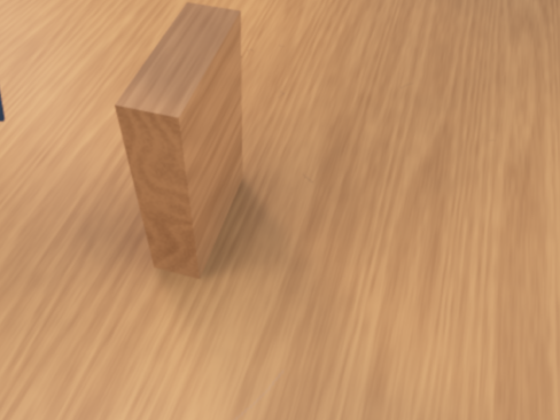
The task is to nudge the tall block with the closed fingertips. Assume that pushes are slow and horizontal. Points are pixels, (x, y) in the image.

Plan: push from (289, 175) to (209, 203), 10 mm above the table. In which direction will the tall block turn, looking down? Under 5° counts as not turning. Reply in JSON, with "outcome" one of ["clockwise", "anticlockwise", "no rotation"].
{"outcome": "anticlockwise"}
